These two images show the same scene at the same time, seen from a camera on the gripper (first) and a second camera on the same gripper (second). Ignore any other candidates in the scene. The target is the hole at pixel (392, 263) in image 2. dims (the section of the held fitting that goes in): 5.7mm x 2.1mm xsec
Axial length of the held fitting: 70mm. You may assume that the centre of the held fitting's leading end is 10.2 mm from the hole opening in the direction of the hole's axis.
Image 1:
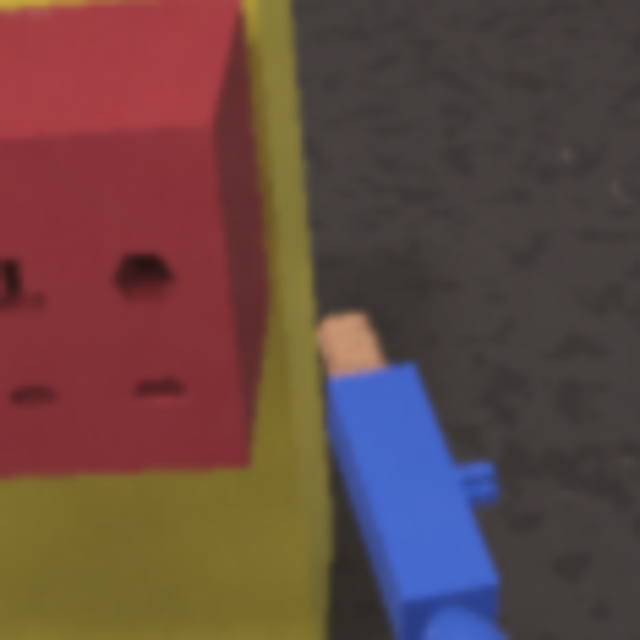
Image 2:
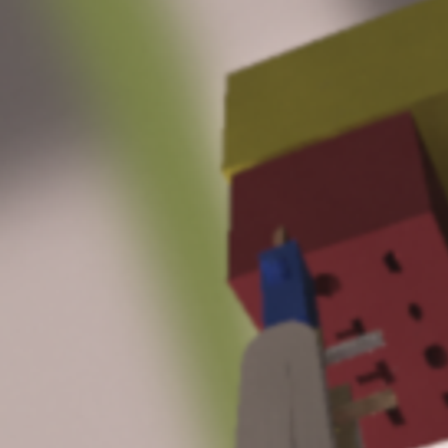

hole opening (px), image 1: (159, 390)
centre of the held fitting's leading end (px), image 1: (343, 323)
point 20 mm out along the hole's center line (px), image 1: (137, 502)
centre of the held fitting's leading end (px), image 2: (283, 240)
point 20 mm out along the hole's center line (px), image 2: (401, 333)
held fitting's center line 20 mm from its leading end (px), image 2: (288, 287)
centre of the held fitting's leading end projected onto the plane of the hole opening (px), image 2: (282, 206)
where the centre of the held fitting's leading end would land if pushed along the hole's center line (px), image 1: (347, 271)

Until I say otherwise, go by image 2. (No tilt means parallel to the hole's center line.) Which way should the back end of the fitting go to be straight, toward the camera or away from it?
Away from the camera, by 16°.

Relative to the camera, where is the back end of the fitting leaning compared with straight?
Toward the camera

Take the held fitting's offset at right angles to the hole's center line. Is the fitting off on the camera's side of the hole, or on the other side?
the camera's side

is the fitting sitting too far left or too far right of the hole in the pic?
too far left

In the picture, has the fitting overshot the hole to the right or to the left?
It has overshot to the left.
